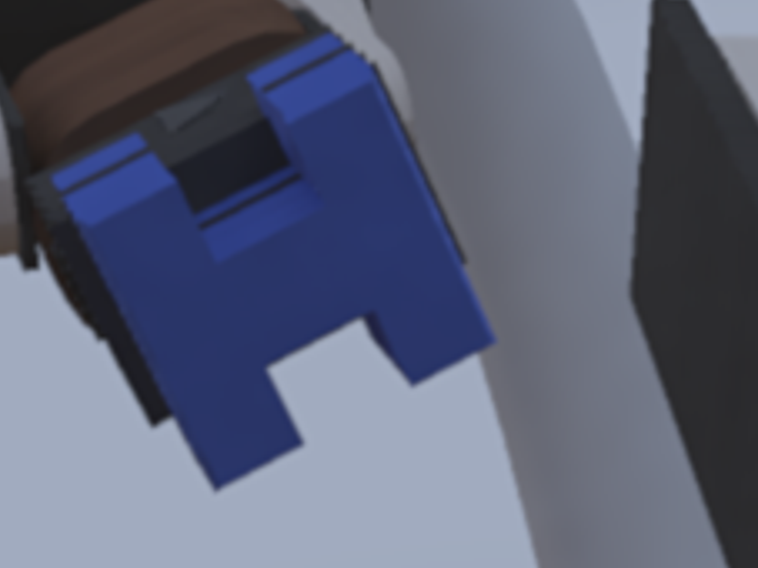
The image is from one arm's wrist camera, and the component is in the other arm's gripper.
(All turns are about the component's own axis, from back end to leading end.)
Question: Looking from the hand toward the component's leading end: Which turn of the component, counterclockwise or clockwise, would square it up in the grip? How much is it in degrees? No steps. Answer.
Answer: 20° counterclockwise
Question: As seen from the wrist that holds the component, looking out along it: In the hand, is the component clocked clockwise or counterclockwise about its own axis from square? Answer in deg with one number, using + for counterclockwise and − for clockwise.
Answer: -20
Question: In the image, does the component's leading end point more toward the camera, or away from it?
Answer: toward
